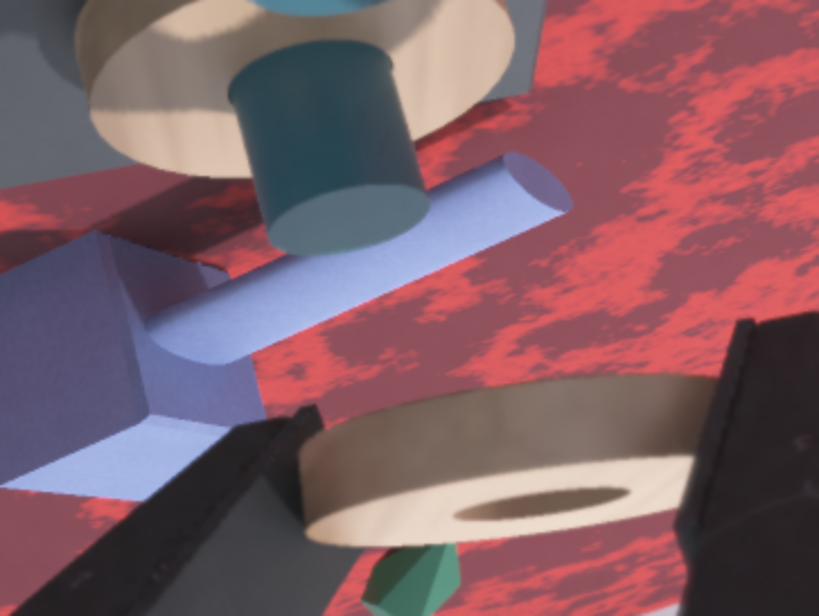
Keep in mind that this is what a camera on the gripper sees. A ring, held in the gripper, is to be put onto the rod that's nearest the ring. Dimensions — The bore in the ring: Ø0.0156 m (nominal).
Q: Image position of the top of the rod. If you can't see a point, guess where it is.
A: [350, 221]
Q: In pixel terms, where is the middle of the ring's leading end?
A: [533, 426]
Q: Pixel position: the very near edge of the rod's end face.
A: [338, 190]
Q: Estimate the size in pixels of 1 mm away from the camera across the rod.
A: 4.2
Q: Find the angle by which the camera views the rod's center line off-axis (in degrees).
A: 67
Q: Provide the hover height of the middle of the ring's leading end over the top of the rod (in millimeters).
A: 25.3
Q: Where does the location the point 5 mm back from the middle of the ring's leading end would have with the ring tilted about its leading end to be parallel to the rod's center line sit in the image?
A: [548, 478]
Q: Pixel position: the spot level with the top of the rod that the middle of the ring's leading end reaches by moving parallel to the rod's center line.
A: [457, 173]
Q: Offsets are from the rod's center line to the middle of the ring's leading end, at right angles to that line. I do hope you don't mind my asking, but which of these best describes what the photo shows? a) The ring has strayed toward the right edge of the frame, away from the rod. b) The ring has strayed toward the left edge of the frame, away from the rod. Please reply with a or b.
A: a
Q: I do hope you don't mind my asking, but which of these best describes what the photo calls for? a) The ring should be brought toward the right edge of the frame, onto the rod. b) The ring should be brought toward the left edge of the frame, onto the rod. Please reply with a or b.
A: b
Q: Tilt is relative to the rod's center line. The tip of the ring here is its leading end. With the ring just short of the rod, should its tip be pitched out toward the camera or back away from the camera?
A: Back away from the camera
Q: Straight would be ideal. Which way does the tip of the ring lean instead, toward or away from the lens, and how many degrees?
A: Toward the lens, 5°
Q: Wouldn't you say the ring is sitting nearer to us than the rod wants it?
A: Yes
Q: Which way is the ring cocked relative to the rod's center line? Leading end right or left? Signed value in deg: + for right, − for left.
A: 9
